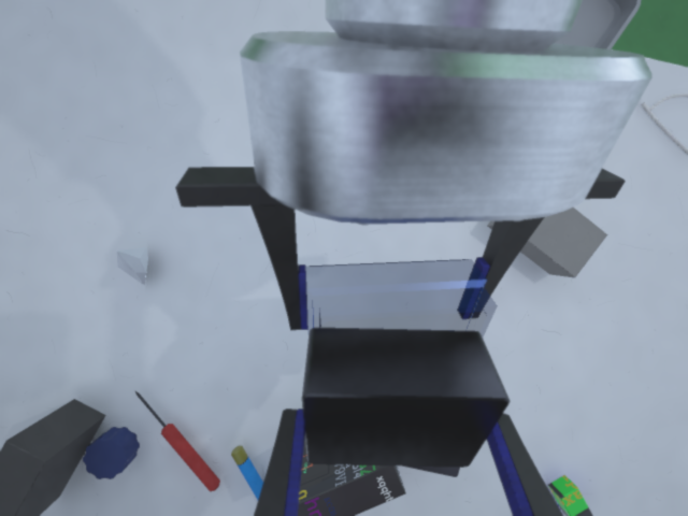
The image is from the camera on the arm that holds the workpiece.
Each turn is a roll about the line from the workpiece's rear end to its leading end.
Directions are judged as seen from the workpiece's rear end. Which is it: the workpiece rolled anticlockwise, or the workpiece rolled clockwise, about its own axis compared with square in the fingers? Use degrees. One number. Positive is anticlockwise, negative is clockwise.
0
